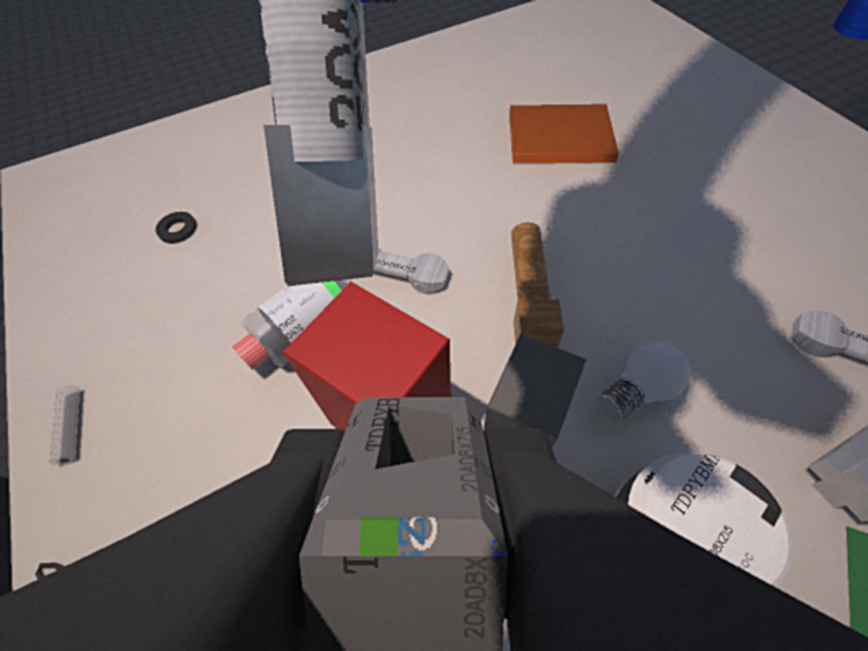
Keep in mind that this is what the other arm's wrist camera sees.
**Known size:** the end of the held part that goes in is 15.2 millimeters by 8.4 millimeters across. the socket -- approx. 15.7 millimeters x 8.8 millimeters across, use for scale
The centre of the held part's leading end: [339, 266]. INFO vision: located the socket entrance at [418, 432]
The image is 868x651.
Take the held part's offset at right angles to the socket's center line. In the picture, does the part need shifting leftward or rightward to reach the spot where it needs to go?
It needs shifting rightward.
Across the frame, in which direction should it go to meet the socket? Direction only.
right
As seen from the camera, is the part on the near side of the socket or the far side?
far
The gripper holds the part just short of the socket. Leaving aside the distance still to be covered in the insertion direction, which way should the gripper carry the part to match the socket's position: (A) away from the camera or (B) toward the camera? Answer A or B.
B
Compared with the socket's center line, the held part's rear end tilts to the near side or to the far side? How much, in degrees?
5° to the near side
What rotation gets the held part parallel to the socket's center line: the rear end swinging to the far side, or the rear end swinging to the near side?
far side
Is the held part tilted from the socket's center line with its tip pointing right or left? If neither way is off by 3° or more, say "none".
none
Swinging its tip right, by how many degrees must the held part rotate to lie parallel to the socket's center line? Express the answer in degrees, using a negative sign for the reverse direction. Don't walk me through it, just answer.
-1
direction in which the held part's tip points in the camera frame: [0.01, 0.93, 0.37]
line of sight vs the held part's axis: 76°
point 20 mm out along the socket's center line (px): [415, 274]
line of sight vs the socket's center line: 60°
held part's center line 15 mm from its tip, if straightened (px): [330, 122]
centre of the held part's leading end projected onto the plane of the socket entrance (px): [349, 431]
